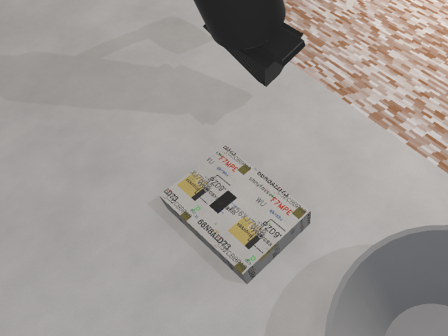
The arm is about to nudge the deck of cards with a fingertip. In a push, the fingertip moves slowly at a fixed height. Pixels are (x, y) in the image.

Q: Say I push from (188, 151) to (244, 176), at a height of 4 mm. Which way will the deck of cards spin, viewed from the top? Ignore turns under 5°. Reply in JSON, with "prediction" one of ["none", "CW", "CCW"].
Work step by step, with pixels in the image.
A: In the image, it goes mostly right.
The center of mass is at (235, 209).
The push's line passes above the center of mass.
Pushing right, above the center of mass, turns it clockwise.
Answer: {"prediction": "CW"}
